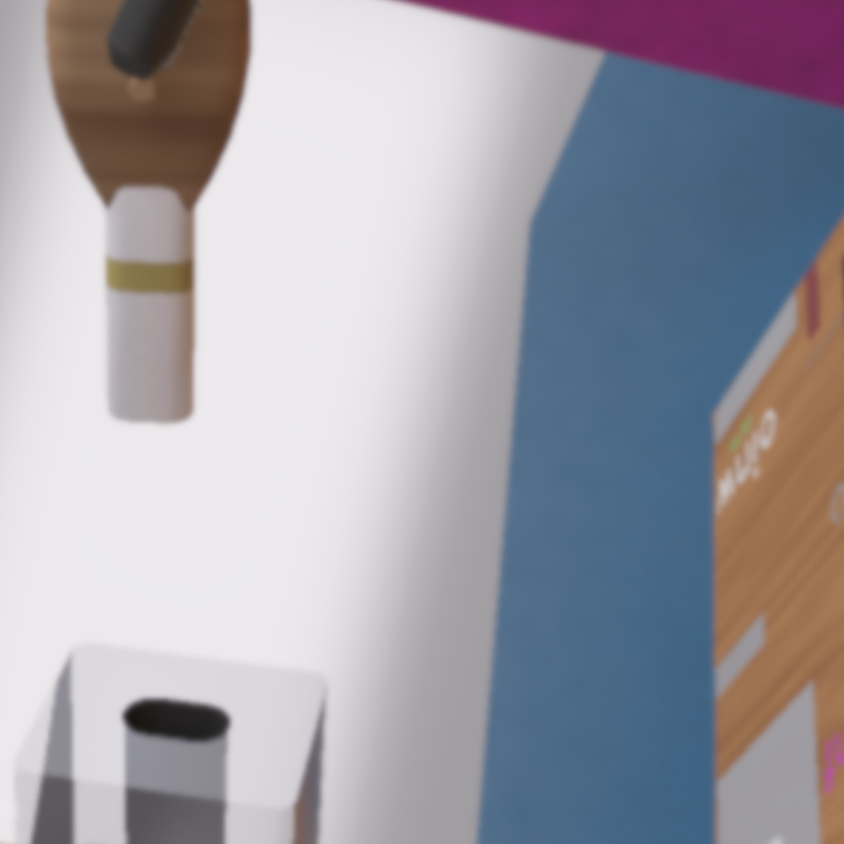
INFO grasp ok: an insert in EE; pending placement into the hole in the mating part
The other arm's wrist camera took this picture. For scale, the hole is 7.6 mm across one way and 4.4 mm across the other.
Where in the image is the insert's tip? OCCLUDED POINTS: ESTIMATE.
(150, 413)

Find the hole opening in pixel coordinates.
(176, 719)

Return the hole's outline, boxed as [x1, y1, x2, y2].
[124, 698, 228, 740]

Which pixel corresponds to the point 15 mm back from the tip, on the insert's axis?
(150, 241)

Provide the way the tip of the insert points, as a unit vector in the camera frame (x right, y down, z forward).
[-0.01, 0.91, 0.41]

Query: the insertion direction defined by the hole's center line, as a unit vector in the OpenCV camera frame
[-0.02, 0.92, 0.39]

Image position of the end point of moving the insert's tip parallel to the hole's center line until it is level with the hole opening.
(150, 551)

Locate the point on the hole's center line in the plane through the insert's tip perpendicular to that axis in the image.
(177, 562)

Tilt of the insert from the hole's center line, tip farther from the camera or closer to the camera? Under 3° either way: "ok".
ok

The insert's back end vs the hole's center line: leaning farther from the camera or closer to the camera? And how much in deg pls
1° closer

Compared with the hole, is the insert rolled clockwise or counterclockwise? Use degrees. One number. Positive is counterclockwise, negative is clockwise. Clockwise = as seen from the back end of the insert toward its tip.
7

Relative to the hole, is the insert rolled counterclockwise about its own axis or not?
yes

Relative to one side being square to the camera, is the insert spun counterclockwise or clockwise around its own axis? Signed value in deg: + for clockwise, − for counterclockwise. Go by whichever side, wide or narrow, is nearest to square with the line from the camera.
7

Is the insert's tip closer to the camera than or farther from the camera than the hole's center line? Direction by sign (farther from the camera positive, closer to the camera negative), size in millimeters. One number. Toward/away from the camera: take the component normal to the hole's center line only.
24

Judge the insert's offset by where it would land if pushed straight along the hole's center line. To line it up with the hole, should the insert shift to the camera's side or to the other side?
the camera's side
